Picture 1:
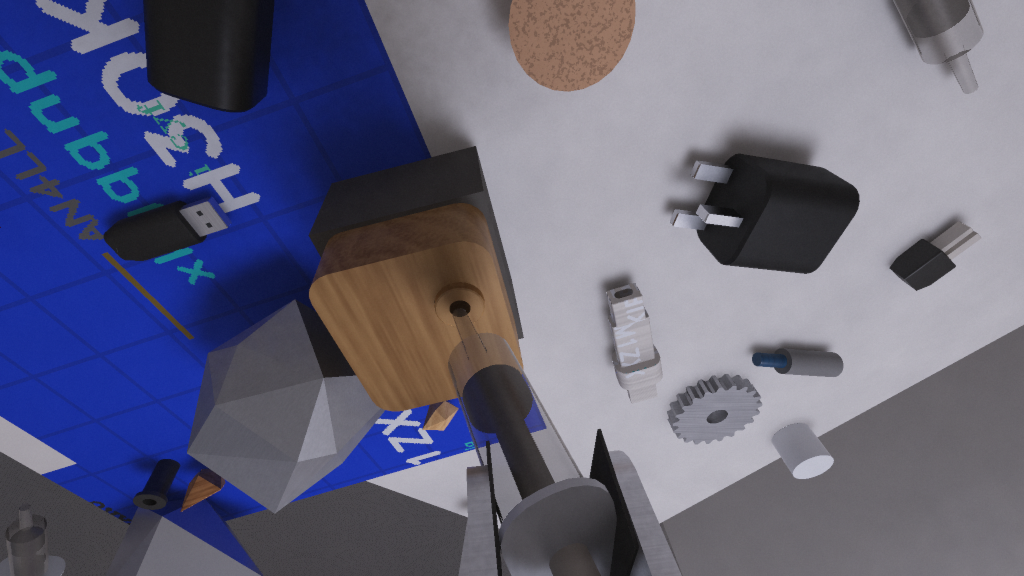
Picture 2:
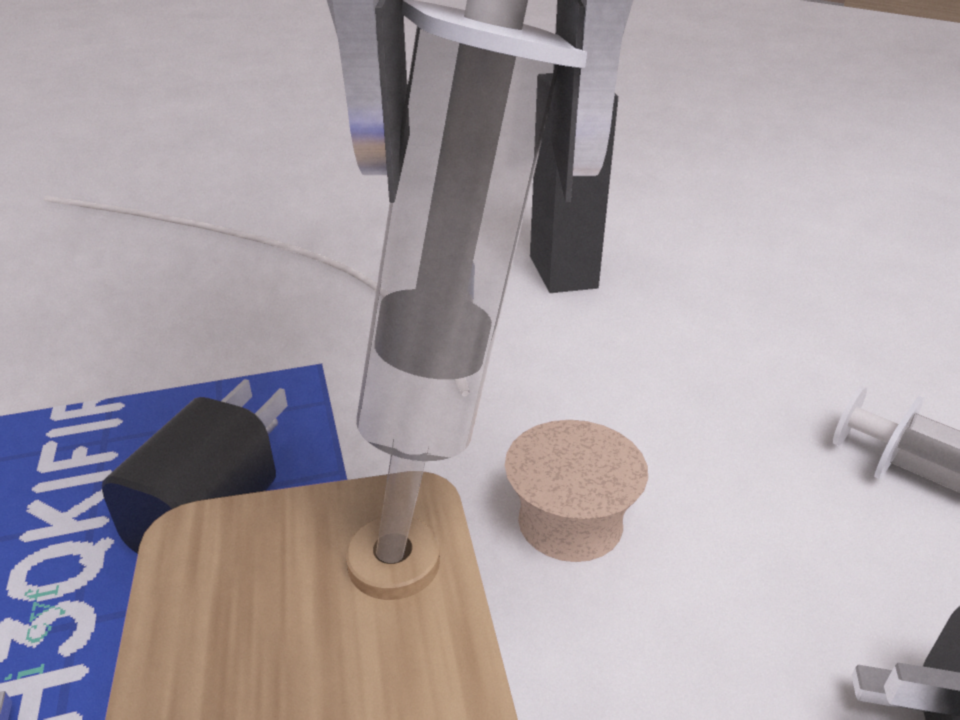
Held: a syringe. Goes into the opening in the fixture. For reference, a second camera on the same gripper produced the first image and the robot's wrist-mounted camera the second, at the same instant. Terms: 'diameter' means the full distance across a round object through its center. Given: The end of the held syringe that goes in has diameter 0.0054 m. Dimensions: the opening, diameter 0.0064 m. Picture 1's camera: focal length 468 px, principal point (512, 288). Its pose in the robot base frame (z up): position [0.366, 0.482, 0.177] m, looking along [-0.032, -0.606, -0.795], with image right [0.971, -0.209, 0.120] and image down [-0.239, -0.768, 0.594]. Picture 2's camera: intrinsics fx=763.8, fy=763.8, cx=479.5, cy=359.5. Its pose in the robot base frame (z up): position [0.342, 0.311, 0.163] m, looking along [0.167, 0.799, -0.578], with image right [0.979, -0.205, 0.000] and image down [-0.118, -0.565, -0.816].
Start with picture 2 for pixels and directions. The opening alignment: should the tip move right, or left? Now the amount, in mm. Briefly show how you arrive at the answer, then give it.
Tip at (389, 553), opening at (392, 548)
Gap along the axis ≈ 0.7 mm
Pushed straight in, it lands at (390, 556)
Its miss has a component of 3.5 px left
Scale that way ≈ 6.31 px/mm
Offset = 3.5 / 6.31 = 0.6 mm
Answer: 0.6 mm right
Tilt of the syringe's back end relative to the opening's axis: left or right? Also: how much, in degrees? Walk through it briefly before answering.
Tip at (389, 553)
50 mm back along its center line: (446, 260)
If it were straight, that would be at (361, 276)
The difference has a component of 88.8 px right
At about 7.99 px/mm, that's 88.8 / 7.99 = 11.1 mm
Its back end leans asin(11.1 / 50) = 13° that way, so its tip points left
Answer: 13° right
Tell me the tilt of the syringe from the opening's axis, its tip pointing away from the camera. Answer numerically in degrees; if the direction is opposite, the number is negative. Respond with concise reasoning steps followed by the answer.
If it were straight, the syringe would be seen about 41° from end-on
It's seen about 48° from end-on
Its back end leans 48 - 41 = 7° farther from the camera, so its tip points closer to the camera
Answer: -7
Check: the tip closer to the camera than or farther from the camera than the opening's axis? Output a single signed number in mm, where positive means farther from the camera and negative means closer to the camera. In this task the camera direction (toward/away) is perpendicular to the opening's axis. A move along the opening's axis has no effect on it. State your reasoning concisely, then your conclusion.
Picture 2: tip at (389, 553), opening at (392, 548)
Picture 1: tip at (459, 314), opening at (459, 308)
Let g be the gap along the axis, d the offset away from picture 2's camera, and s the offset to the right in picture 2
s ≈ -0.6 mm
In picture 2 it looks -0.7 mm out along the axis: 0.66 g + 0.75 d = -0.7
In picture 1 it looks 1.7 mm out along the axis: 0.63 g - 0.76 d - 0.16 s = 1.7
Solving: g = 0.7 mm, d = -1.5 mm
Answer: -1.5
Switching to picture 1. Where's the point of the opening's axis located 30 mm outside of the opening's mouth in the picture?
(463, 384)
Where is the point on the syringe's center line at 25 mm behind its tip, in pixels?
(481, 362)
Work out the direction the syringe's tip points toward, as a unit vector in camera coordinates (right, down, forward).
[-0.32, -0.45, 0.84]
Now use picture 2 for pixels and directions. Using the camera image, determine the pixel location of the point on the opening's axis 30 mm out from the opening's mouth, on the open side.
(378, 402)
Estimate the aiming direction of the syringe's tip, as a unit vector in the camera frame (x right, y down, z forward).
[-0.20, 0.87, 0.44]
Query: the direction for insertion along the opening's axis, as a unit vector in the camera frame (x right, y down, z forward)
[0.00, 0.82, 0.58]
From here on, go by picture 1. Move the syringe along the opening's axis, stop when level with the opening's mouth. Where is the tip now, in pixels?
(459, 312)
